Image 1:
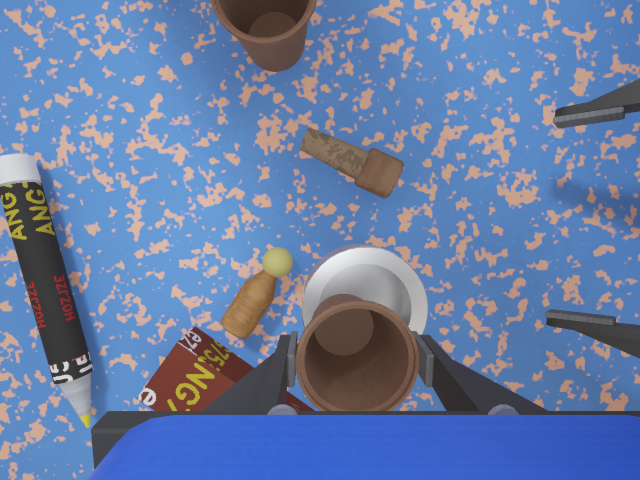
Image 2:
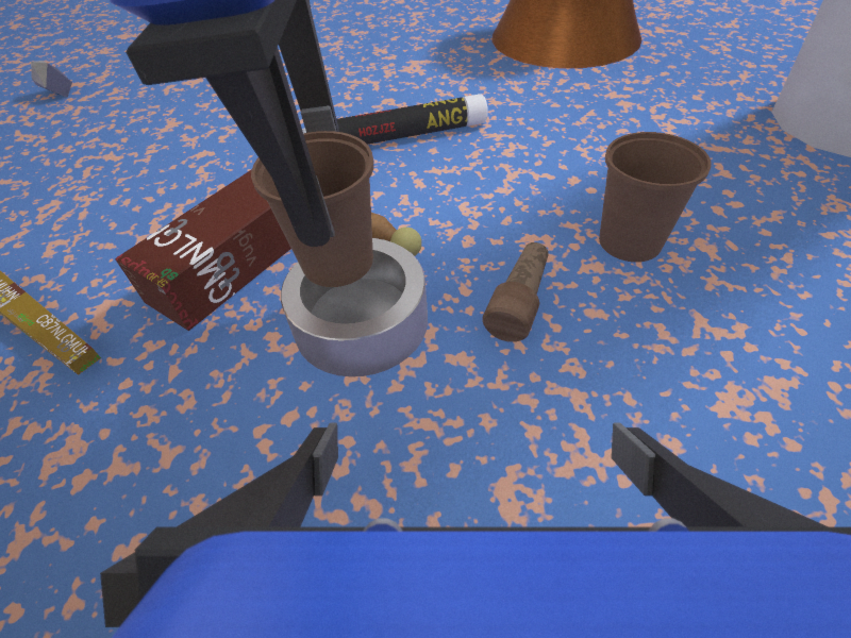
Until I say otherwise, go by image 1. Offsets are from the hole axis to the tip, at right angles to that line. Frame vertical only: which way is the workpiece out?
Toward the bottom
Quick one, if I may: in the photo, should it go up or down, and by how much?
Up, 5 mm
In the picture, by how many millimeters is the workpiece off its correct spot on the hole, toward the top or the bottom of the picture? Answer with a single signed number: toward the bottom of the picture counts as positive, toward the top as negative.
+5 mm
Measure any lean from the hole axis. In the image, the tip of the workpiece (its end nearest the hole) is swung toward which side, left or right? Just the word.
left
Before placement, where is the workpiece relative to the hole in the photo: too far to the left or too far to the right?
It's too far to the left.
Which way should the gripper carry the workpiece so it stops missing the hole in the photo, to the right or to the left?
It should carry it to the right.
